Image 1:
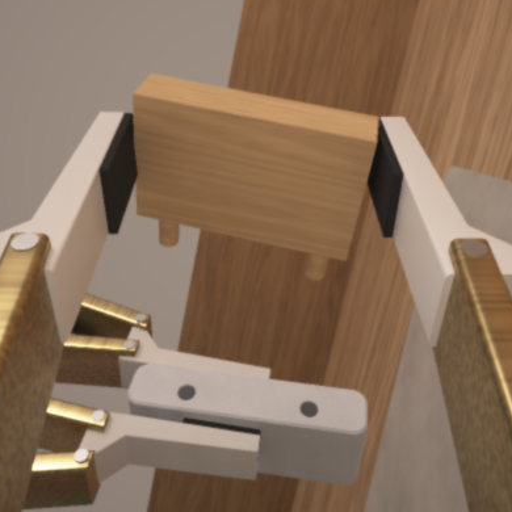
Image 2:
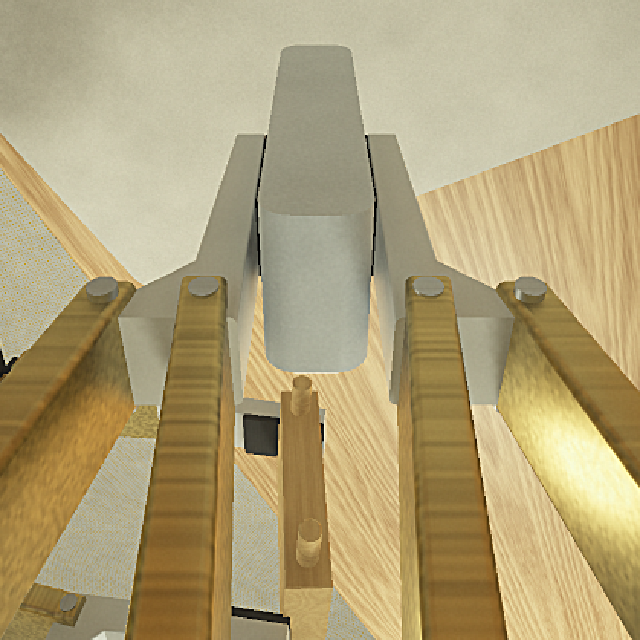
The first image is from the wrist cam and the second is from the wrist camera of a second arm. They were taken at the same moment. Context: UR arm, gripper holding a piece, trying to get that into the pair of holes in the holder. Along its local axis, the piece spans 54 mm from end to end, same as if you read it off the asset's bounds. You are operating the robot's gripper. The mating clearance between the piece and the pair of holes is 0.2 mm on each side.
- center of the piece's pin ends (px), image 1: x=240, y=257
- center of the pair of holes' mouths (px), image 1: x=247, y=400
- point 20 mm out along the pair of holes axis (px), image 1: x=247, y=363
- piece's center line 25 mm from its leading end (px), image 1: x=247, y=193
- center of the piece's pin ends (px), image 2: x=306, y=447
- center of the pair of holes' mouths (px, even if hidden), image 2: x=307, y=235
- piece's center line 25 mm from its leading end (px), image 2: x=301, y=499
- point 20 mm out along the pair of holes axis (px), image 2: x=308, y=303
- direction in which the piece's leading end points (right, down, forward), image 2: [0.06, -0.84, -0.54]
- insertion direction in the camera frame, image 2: [0.00, -0.88, -0.47]
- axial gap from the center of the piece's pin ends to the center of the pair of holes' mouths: 69 mm
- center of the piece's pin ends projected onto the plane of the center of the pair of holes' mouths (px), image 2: x=303, y=241
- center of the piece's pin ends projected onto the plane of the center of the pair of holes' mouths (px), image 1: x=240, y=401
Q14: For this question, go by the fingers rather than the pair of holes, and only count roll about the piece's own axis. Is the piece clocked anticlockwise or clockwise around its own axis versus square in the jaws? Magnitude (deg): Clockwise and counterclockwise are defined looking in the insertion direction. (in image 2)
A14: 12° clockwise
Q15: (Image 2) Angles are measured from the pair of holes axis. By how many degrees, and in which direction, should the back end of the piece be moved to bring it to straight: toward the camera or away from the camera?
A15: 5°, toward the camera
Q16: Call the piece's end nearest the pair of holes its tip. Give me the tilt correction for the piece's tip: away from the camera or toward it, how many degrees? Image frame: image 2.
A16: Away from the camera, 5°
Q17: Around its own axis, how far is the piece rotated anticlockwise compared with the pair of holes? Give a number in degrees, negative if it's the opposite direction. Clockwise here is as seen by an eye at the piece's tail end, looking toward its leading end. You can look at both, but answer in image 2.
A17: -4
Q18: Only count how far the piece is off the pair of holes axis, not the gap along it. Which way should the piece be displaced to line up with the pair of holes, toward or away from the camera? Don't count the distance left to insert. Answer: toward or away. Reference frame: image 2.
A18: away
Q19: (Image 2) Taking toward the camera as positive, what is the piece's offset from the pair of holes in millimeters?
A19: 3 mm
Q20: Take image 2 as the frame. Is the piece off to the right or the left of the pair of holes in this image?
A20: The left
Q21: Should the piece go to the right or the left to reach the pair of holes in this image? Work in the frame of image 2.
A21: The right
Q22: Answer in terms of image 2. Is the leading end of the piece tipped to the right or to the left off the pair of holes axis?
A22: right
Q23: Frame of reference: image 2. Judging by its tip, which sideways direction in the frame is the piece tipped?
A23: Right
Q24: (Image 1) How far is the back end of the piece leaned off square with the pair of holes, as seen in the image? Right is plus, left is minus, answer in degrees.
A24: 4°
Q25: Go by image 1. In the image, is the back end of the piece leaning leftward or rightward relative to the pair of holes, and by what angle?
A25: Rightward, 4°
